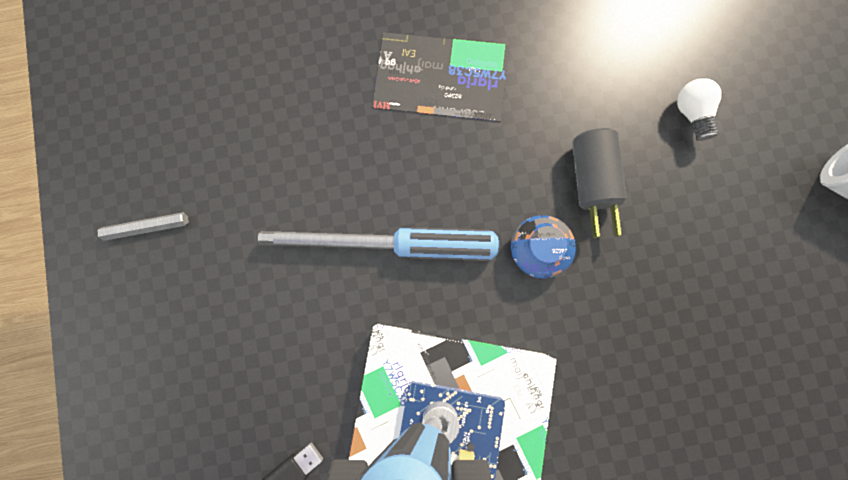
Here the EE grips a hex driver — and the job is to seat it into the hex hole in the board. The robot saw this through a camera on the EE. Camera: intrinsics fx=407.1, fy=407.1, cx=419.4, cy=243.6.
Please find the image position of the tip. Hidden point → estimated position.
(434, 424)

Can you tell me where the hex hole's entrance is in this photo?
(440, 426)

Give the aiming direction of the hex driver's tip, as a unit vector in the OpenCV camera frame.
[0.07, 0.31, 0.95]

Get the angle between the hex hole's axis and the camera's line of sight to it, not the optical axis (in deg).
17.1

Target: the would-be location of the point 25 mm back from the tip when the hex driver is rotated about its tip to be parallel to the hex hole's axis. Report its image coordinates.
(434, 441)

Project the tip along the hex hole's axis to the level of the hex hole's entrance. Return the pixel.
(434, 421)

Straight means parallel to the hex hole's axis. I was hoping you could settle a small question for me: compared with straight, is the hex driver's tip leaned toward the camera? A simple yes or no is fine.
No

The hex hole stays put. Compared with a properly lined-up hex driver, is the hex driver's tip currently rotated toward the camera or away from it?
The tip is rotated 11.4° away from the camera.

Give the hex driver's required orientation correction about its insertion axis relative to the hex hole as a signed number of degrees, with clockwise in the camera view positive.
9.7°

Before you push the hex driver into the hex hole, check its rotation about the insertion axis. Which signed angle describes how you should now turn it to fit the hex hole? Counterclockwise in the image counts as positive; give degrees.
-9.7°

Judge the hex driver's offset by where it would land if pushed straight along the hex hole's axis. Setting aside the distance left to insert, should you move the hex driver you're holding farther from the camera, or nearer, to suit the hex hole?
Farther

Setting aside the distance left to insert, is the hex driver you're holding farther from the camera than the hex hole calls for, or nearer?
Nearer

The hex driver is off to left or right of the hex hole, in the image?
Left

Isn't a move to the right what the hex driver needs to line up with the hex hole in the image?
Yes

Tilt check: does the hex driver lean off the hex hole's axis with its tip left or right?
right

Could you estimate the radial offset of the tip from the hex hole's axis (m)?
0.0041
